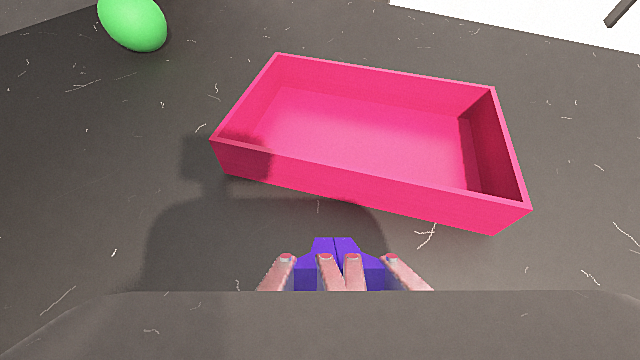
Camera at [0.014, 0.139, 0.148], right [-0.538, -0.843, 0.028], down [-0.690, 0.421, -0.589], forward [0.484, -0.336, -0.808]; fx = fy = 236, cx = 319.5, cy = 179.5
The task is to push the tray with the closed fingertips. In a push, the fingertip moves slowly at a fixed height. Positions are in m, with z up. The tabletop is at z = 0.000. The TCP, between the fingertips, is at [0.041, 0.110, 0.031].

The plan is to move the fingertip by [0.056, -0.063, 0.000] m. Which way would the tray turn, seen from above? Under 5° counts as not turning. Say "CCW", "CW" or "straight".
straight

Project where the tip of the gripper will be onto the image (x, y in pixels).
[362, 141]

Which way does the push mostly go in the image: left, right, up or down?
up

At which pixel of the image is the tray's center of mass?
[363, 134]

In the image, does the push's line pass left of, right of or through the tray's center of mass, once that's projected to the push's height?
Through it

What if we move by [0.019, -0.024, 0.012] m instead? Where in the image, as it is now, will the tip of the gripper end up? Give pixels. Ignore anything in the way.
[351, 193]

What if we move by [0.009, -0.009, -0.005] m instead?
[336, 235]
